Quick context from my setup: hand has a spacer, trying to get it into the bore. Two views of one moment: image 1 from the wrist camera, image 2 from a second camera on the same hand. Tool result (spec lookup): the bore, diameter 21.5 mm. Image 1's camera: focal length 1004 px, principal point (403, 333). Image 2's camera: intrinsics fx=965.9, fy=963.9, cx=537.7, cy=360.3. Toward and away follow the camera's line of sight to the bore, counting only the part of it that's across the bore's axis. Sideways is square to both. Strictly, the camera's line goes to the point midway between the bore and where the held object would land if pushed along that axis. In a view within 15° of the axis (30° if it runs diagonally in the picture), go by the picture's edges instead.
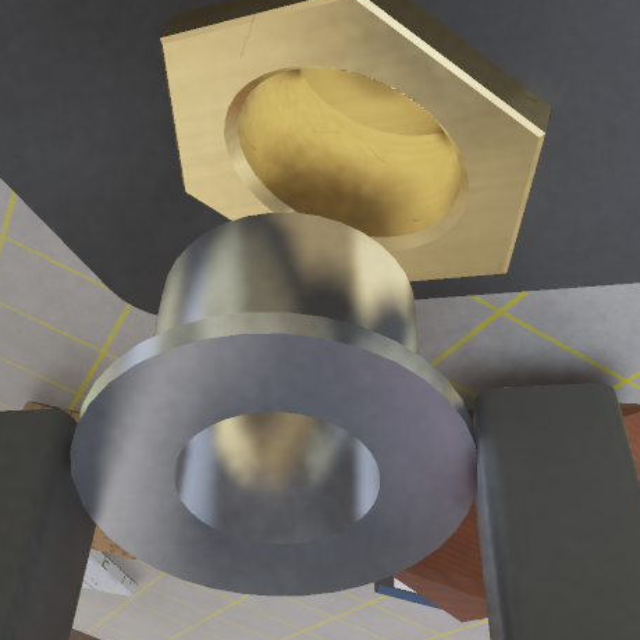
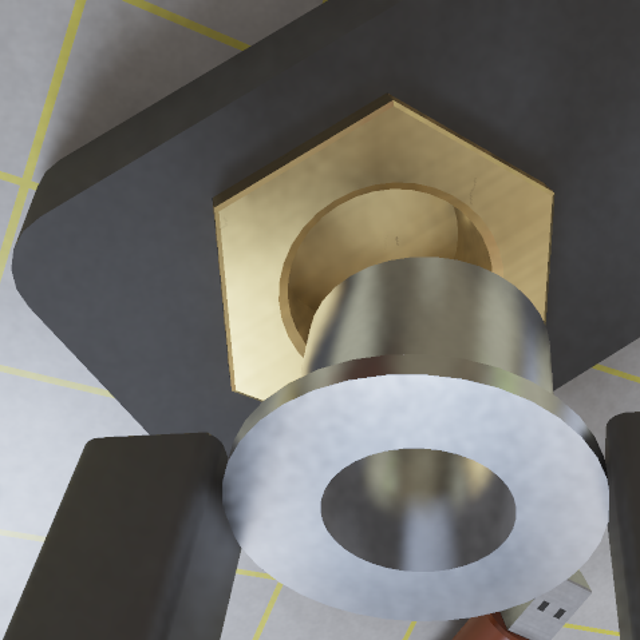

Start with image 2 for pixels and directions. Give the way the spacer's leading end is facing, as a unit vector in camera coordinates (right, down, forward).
[-0.04, -0.67, 0.74]
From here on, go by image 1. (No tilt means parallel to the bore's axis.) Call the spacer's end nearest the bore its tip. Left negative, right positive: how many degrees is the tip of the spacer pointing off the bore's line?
-11°
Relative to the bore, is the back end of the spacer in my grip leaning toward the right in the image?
Yes
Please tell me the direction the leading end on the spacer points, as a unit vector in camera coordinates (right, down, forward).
[-0.04, -0.67, 0.74]
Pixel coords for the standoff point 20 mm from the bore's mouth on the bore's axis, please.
(274, 342)
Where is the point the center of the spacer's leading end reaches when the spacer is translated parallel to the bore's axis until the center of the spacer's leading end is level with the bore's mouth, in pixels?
(346, 175)
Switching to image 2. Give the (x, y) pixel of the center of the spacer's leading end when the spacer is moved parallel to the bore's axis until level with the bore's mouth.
(394, 283)
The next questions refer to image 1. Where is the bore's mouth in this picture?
(344, 167)
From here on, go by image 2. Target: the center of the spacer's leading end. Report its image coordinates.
(430, 353)
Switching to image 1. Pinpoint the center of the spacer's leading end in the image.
(290, 315)
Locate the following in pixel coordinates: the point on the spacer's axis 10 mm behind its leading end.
(283, 401)
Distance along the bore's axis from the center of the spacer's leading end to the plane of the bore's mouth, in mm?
16.5 mm
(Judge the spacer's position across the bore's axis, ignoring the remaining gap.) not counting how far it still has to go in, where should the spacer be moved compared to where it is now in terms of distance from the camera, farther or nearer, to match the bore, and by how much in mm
nearer, 1.0 mm
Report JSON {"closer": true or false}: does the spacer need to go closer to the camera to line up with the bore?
{"closer": true}
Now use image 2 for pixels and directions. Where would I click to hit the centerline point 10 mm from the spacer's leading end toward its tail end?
(424, 436)
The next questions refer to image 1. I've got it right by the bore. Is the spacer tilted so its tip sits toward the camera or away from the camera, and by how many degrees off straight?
Tip away from the camera, 19°
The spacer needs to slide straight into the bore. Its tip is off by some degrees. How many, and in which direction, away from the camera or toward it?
19 degrees, away from the camera.
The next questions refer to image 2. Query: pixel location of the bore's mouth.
(395, 292)
